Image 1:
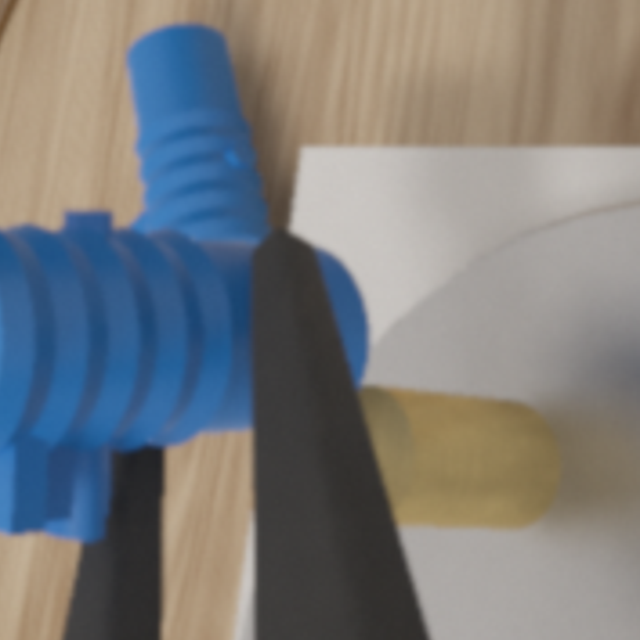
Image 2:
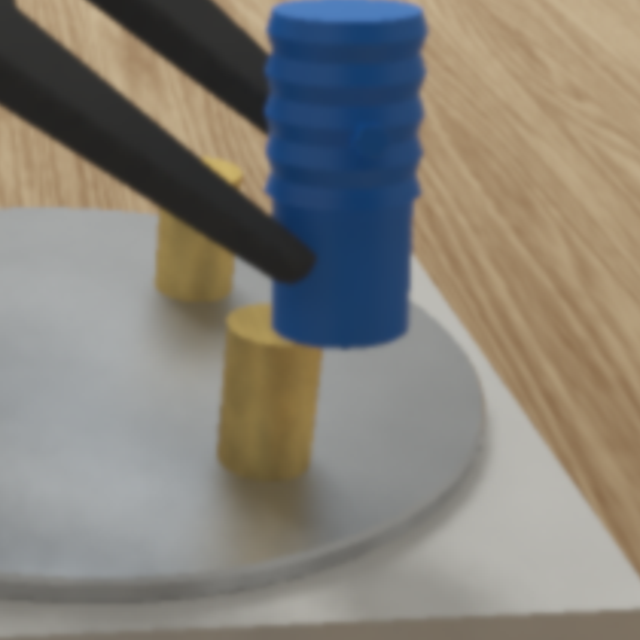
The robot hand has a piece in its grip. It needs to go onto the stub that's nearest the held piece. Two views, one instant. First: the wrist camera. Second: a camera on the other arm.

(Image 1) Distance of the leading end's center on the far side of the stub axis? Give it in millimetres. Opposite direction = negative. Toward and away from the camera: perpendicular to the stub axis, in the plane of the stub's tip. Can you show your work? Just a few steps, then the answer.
Image 1: leading end at (307, 333), stub at (365, 453)
Image 2: leading end at (339, 326), stub at (276, 323)
Let g be the gap along the axis, d the offset away from image 1's camera, and s the offset downward in image 1
s ≈ -12.2 mm
In image 1 it looks 6.9 mm out along the axis: 0.73 g + 0.69 d + 0.04 s = 6.9
In image 2 it looks 9.1 mm across the axis (right is positive): 0.95 d - 0.32 s = 9.1
Solving: g = 5.0 mm, d = 5.5 mm
So: 5.5
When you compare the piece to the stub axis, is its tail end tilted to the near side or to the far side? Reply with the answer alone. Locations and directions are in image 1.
Near side
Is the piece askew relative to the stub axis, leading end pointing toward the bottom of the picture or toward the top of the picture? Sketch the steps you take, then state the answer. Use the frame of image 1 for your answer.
Leading end at (307, 333)
30 mm back along its center line: (81, 338)
If it were straight, that would be at (76, 302)
The difference has a component of 35.4 px toward the bottom of the picture
At about 10.3 px/mm, that's 35.4 / 10.3 = 3.4 mm
Its tail end leans asin(3.4 / 30) = 7° that way, so its leading end points toward the top of the picture
So: Up
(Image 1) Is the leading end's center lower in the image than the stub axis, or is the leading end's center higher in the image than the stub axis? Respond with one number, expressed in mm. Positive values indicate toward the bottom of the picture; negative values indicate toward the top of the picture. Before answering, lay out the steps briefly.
Leading end at (307, 333), stub at (365, 453)
Gap along the axis ≈ 4.9 mm
Pushed straight on, it lands at (340, 338)
Its miss has a component of 112.1 px toward the top of the picture
Scale that way ≈ 9.2 px/mm
Offset = 112.1 / 9.2 = 12.2 mm
So: -12.2
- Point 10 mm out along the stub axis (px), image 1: (294, 448)
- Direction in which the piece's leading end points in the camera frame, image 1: [0.79, 0.08, 0.61]
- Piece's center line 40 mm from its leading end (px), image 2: (346, 46)
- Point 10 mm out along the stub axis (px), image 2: (282, 262)
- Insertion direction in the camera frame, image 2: [-0.07, 0.88, 0.47]
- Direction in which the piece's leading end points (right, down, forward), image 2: [0.00, 0.92, 0.38]
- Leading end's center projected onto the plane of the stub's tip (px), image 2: (335, 357)
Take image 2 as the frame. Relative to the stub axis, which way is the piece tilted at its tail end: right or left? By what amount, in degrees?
Left, 5 deg
